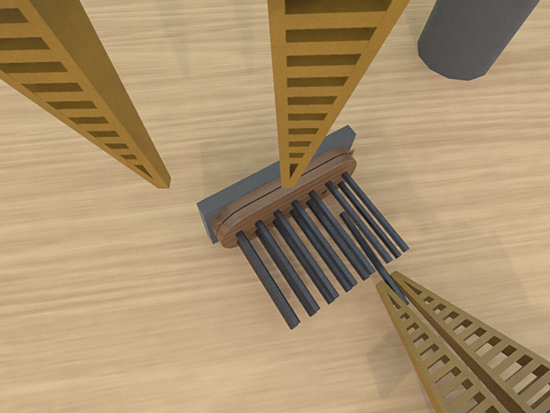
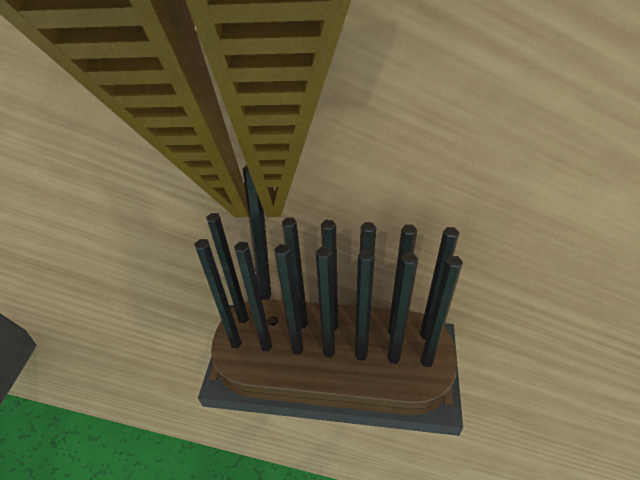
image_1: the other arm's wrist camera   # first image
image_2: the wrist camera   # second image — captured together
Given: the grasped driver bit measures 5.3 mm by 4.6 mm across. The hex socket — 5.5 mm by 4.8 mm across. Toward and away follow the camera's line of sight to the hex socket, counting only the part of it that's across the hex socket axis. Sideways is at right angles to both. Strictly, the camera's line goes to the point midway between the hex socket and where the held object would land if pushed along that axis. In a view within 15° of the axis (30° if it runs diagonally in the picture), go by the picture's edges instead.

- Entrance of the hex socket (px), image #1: (324, 192)
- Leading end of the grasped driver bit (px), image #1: (342, 213)
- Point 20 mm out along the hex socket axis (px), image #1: (342, 214)
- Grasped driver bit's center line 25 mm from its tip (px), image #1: (363, 244)
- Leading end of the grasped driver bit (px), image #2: (265, 295)
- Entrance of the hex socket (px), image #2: (272, 321)
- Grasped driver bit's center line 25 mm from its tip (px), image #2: (261, 258)
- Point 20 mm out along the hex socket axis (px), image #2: (266, 294)
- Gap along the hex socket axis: 19.2 mm
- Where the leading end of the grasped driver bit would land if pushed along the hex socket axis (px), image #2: (270, 320)
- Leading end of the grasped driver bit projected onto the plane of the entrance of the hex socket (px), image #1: (325, 191)
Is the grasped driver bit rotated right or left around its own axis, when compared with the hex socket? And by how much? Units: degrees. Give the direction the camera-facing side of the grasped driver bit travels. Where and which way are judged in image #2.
Right, 5.3 degrees
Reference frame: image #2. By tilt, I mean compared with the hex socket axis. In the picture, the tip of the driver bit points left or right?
left
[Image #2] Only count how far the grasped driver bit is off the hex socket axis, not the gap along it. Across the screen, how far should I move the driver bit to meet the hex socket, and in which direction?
0.7 mm to the right
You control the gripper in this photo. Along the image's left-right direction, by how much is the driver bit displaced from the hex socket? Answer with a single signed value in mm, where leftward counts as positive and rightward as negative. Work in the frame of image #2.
+0.7 mm
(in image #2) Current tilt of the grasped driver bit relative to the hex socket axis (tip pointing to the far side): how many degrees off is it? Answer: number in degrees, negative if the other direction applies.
5.1
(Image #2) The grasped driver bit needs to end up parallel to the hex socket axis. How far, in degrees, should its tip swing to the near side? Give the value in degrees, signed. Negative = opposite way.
5.1
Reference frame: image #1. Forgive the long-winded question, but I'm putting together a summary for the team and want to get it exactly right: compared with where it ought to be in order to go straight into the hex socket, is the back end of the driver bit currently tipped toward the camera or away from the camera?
Toward
